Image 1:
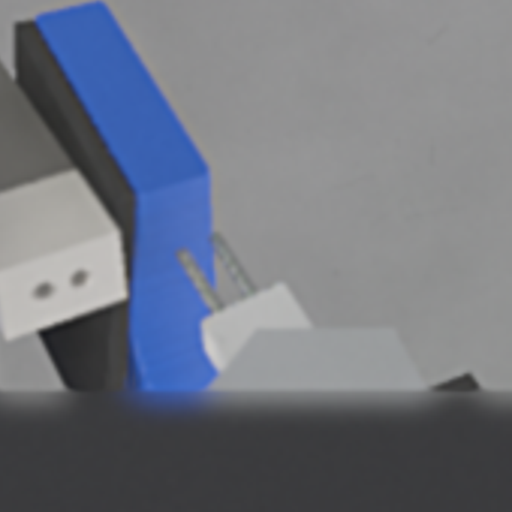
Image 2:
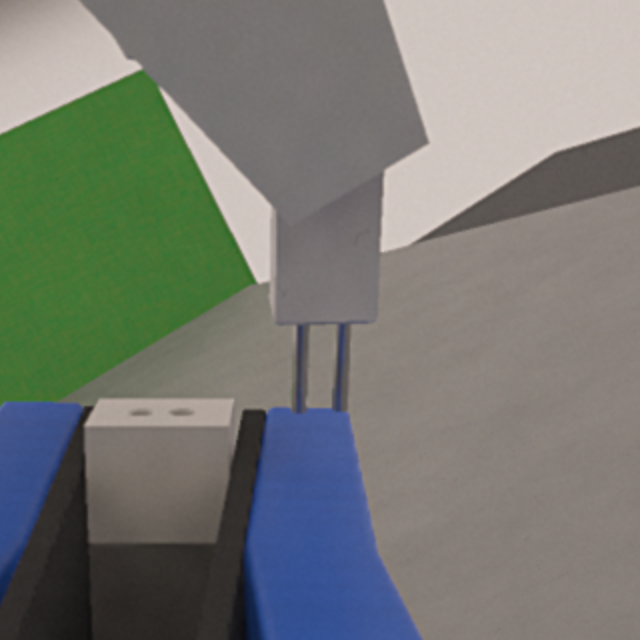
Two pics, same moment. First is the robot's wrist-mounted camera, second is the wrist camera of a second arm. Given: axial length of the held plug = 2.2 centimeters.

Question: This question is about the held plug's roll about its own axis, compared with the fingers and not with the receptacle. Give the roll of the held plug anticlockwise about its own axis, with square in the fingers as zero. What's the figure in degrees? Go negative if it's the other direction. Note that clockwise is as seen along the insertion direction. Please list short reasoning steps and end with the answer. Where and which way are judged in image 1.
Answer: Across its tip, its midline runs from (175, 254) to (220, 234)
Square in the fingers, that would run from (175, 252) to (220, 235)
So it's rolled about 7° anticlockwise
Answer: 7

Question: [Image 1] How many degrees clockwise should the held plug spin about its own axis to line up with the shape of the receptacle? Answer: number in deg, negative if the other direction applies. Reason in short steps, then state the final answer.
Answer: Across its tip, its midline runs from (175, 254) to (220, 234)
Matched to the receptacle, that would run from (175, 252) to (220, 235)
So it's rolled about 7° anticlockwise
Answer: 7

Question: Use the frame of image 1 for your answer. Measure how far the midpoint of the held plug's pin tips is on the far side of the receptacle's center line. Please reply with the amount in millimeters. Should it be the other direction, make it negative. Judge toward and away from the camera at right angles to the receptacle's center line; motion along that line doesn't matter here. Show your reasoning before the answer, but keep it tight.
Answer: Image 1: tip at (198, 244), receptacle at (62, 285)
Image 2: tip at (319, 409), receptacle at (162, 412)
Let g be the gap along the axis, d the offset away from image 1's camera, and s the offset to the right in image 1
s ≈ 9.1 mm
In image 1 it looks 2.3 mm out along the axis: 0.7 g + 0.71 d - 0.05 s = 2.3
In image 2 it looks -0.1 mm out along the axis: 0.96 g - 0.27 d + 0.07 s = -0.1
Solving: g = 0.3 mm, d = 3.6 mm
Answer: 3.6

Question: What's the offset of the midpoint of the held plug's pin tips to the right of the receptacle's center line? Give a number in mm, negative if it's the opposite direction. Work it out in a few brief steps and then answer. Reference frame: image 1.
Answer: Tip at (198, 244), receptacle at (62, 285)
Gap along the axis ≈ 0.3 mm
Pushed straight in, it lands at (196, 242)
Its miss has a component of 135.2 px to the right
Scale that way ≈ 14.93 px/mm
Offset = 135.2 / 14.93 = 9.1 mm
Answer: 9.1

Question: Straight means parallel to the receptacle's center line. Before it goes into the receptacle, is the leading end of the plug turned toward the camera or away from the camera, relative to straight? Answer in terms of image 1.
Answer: toward
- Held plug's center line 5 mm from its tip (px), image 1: (231, 297)
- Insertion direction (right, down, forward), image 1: [-0.51, -0.58, 0.63]
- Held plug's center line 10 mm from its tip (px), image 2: (324, 259)
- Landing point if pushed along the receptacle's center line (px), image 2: (319, 413)
